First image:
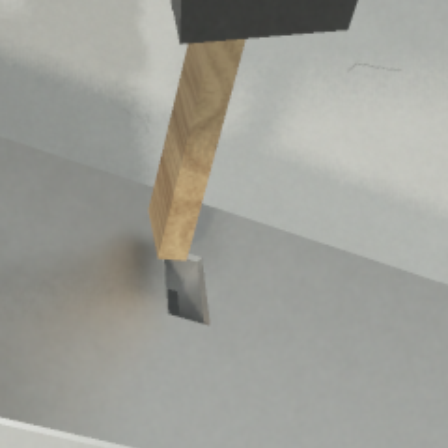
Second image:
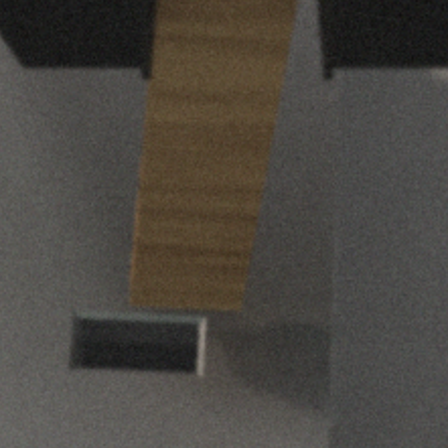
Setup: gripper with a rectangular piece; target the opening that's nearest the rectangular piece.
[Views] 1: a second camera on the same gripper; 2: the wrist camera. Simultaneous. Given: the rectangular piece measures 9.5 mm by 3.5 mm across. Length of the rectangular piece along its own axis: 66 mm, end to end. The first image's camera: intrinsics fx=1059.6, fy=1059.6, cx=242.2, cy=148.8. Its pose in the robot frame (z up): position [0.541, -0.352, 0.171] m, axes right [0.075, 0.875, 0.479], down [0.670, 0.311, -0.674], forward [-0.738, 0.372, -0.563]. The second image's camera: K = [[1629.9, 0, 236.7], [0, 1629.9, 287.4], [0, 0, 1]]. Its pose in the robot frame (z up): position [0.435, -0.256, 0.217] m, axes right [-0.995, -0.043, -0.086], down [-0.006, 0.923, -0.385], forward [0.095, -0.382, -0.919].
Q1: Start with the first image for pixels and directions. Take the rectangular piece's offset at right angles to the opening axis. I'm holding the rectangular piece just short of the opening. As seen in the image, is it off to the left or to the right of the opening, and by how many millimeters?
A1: To the left, 5 mm
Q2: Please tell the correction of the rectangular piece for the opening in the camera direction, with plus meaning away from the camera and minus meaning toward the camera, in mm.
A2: -2 mm
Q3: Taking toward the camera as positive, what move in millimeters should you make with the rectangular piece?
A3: 2 mm
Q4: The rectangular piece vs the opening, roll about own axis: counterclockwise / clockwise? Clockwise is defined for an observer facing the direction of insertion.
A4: counterclockwise
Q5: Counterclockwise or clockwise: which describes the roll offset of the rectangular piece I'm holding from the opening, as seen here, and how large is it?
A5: Counterclockwise, 3°.
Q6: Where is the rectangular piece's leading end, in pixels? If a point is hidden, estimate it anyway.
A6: (166, 237)
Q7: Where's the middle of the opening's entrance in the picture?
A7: (185, 284)
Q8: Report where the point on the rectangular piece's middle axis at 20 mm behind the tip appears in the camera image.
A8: (202, 94)
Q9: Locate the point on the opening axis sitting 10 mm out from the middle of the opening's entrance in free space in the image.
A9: (223, 226)
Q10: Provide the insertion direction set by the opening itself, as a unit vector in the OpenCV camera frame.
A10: [-0.47, 0.73, 0.50]
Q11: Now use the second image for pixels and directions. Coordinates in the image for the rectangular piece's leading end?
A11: (185, 294)
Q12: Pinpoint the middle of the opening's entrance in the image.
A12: (137, 343)
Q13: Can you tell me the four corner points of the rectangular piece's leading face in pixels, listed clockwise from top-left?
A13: (130, 275), (239, 280), (240, 313), (129, 307)
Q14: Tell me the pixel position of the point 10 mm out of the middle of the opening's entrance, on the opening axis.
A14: (130, 300)
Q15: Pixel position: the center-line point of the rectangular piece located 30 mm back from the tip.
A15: (218, 49)
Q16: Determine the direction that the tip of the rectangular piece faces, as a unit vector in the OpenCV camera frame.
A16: [-0.10, 0.58, 0.80]
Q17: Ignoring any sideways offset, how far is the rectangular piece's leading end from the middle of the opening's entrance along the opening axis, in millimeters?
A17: 3 mm
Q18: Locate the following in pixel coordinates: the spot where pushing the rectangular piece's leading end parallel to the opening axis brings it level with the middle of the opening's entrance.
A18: (186, 306)
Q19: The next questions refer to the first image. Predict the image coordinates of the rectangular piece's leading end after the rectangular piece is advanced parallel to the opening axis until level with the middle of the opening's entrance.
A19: (156, 253)
